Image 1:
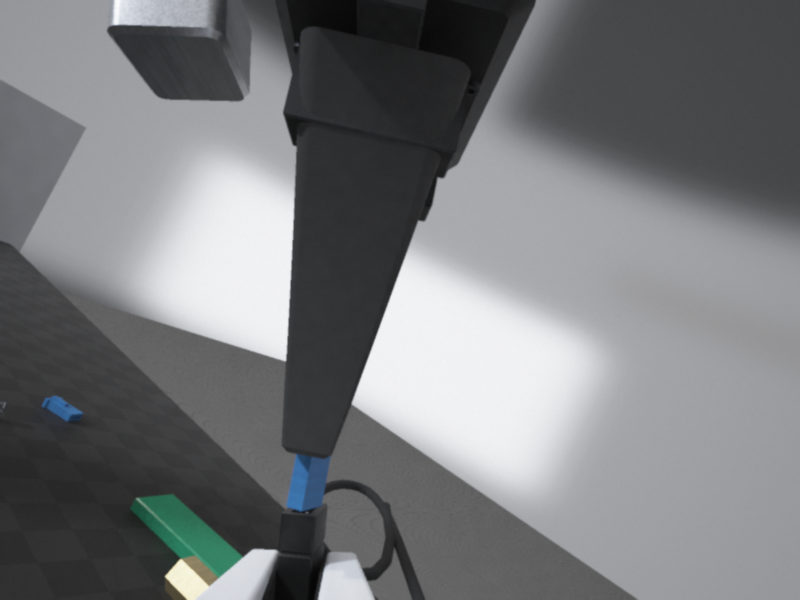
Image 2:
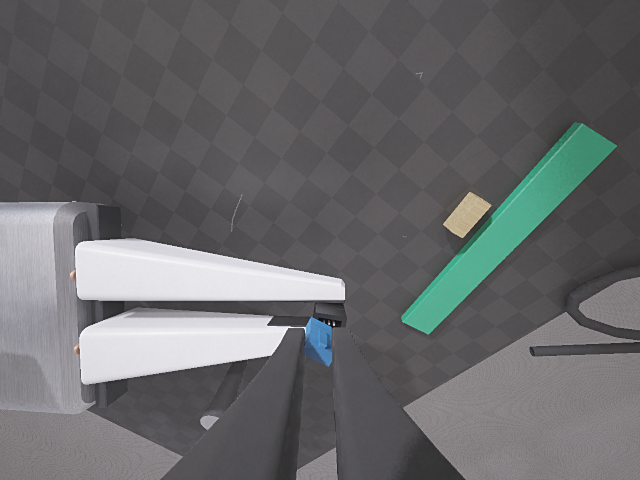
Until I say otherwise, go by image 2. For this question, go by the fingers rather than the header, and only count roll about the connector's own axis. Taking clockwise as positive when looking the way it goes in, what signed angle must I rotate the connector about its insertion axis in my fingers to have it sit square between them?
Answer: -28.9°
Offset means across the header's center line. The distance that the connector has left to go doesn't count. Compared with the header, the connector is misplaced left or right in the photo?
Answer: Left
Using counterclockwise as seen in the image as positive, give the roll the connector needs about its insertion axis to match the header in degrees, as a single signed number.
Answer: 18.9
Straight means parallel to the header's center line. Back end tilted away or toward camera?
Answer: away
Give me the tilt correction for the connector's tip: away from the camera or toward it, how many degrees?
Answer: Away from the camera, 6.1°
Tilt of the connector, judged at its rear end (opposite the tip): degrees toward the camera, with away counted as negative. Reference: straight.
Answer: -6.1°
